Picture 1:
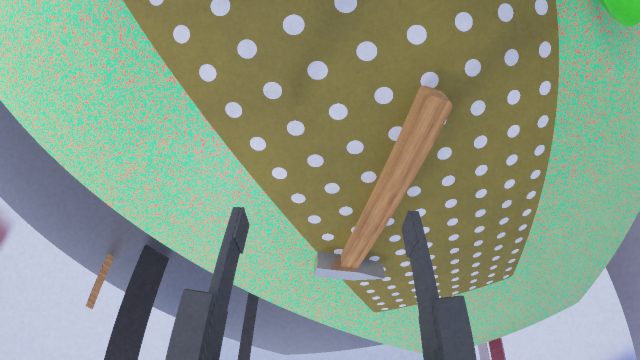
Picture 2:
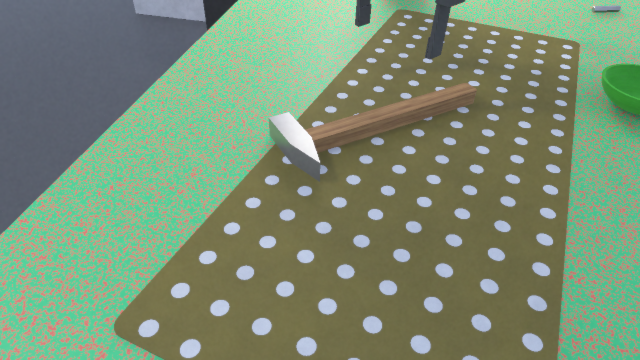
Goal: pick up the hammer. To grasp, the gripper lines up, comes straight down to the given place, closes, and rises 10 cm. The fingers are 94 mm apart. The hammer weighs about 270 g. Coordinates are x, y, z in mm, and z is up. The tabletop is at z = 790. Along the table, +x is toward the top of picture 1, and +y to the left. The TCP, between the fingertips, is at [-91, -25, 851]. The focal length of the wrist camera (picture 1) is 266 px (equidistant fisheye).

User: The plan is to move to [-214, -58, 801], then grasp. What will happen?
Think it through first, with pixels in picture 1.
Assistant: Open fingertips: [312, 253] and [399, 253]
Their height above the table: 11 mm
Way in: clear.
The fingers overlap it by 5 mm from their tips.
Width at the pads: 22 mm
Once gripped, the pads press on it head-on.
Weight: about 270 g
Center of mass: [348, 260], 18 mm horizontally from the middle of where it's gripped
The pads can hold that.
Answer: It's held firmly, and lifts cleanly.
